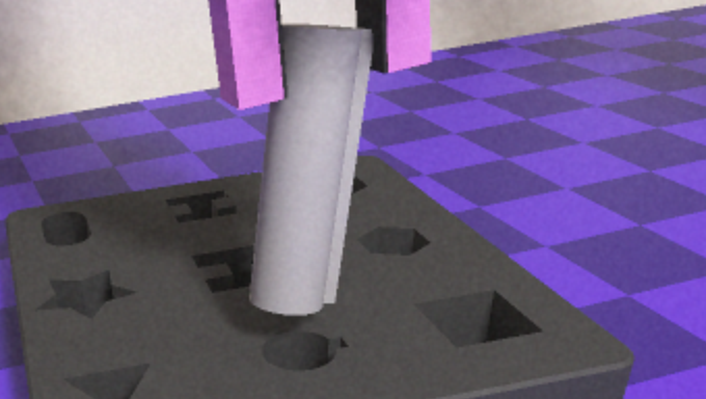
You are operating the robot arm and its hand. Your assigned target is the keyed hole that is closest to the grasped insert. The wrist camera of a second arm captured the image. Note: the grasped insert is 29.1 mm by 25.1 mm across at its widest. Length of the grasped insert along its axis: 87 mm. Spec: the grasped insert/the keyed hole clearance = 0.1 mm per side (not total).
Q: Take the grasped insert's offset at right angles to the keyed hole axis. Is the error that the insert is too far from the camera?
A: Yes
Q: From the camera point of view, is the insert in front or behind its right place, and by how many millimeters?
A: Behind, 8 mm
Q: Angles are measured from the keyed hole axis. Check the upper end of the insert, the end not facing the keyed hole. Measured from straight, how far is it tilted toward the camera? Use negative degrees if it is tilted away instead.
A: -9°
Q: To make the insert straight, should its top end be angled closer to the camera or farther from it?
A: It should be angled closer to the camera.
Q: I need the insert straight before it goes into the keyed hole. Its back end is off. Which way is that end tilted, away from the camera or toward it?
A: Away from the camera.
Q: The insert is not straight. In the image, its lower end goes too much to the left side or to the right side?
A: left
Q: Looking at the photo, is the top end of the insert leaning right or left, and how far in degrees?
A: Right, 6°
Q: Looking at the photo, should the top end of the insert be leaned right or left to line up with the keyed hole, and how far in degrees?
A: Left, 6°
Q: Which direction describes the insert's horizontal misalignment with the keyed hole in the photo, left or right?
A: Left
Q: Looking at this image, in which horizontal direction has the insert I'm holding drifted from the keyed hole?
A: To the left.
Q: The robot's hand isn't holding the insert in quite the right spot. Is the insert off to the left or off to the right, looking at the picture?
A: It's off to the left.
